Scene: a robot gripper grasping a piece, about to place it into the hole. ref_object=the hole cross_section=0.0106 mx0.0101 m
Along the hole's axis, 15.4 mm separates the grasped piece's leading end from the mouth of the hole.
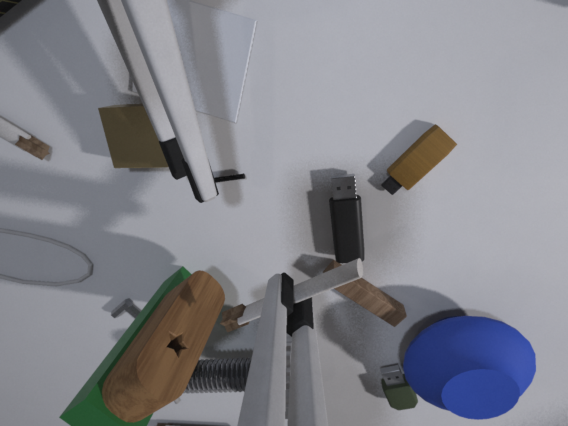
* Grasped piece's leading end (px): x=226, y=321
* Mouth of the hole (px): x=177, y=343
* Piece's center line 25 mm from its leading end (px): x=268, y=304
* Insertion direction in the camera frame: [-0.74, 0.57, 0.36]
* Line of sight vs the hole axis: 43°
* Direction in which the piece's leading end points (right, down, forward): [-0.79, 0.43, 0.44]
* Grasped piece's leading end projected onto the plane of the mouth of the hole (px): x=204, y=336

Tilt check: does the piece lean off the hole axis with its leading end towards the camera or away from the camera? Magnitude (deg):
4° away

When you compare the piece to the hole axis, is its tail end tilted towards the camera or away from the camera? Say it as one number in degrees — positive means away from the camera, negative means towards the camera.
-4

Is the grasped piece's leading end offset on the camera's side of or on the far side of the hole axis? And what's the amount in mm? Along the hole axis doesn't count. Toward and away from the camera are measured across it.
16.0 mm to the far side

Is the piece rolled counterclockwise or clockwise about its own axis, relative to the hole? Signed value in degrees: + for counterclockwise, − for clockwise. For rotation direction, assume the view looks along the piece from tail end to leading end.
0

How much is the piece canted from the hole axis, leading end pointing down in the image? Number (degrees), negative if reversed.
-9
